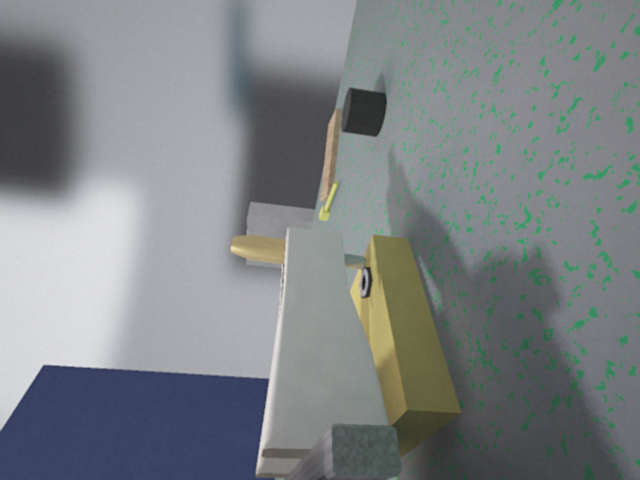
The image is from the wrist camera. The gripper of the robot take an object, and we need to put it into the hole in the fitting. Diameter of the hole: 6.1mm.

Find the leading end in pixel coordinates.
(364, 263)
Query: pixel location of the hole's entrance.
(363, 282)
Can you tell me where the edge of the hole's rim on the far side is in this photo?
(361, 282)
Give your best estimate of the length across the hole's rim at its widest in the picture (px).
16 px
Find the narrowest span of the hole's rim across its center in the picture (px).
4 px
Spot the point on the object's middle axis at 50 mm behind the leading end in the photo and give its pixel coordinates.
(237, 245)
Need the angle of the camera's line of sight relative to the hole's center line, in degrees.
74°
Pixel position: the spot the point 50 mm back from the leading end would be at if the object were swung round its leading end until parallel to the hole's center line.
(236, 249)
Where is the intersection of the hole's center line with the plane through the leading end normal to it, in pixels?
(363, 282)
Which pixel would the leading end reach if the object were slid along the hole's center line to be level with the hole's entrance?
(365, 263)
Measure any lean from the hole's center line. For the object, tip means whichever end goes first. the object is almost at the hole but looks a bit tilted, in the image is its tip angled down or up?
its tip is angled down.
